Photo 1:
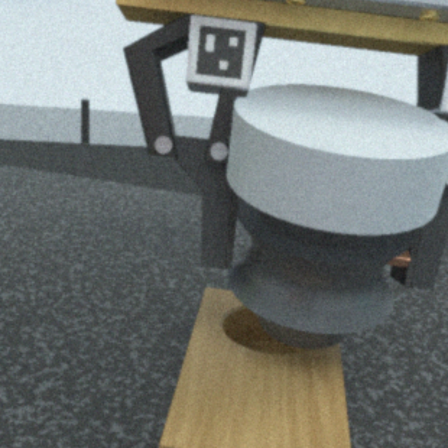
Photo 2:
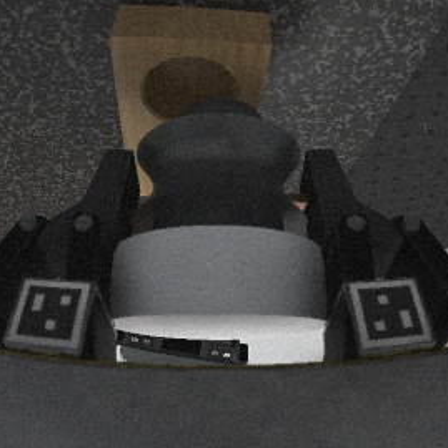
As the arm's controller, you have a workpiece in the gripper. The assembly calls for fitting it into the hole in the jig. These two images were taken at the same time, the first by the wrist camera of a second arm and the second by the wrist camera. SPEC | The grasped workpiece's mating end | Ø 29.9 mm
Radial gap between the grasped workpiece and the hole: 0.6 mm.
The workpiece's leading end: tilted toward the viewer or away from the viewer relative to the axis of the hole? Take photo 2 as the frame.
toward
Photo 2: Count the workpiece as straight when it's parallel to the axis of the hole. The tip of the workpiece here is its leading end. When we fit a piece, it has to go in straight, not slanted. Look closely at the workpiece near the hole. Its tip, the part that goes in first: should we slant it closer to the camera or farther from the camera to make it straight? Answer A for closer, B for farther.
B
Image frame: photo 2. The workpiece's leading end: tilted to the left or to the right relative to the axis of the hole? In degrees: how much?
0°
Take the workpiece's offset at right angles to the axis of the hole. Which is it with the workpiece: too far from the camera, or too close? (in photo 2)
Too far from the camera, 6 mm.
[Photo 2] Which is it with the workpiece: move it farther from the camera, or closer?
Move it closer to the camera, 6 mm.
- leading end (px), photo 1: [303, 321]
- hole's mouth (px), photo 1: [270, 327]
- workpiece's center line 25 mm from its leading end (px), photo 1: [317, 252]
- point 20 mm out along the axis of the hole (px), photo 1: [279, 272]
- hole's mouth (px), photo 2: [190, 94]
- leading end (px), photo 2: [218, 124]
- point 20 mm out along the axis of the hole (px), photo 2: [187, 143]
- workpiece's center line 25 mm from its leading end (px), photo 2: [218, 193]
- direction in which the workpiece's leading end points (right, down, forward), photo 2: [0.00, -0.89, 0.46]
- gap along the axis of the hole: 7 mm
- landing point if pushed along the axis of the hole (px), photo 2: [218, 108]
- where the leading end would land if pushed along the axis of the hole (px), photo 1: [299, 340]
